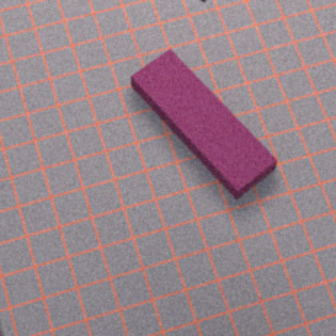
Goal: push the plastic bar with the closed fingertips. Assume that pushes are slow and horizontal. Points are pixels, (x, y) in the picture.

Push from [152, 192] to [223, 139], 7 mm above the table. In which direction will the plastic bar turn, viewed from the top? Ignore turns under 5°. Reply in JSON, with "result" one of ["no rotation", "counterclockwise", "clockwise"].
{"result": "counterclockwise"}

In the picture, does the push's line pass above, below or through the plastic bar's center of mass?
Below it

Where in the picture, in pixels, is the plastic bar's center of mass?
[202, 122]

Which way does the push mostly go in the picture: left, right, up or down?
right
